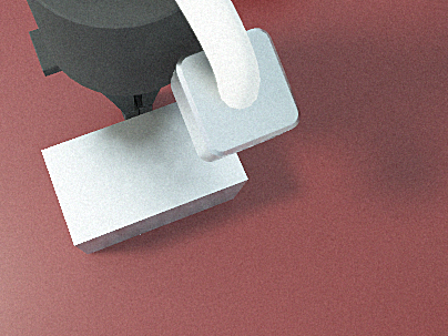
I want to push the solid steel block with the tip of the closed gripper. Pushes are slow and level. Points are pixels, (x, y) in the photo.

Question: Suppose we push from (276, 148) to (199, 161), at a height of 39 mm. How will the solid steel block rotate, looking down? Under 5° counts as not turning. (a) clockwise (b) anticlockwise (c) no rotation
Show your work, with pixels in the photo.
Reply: In the photo, it goes mostly left.
The center of mass is at (145, 176). Projected to the push's height, it's at (144, 169).
The push's line passes through the center of mass.
Pushing left, through the center of mass, slides it with almost no turn.
Answer: c
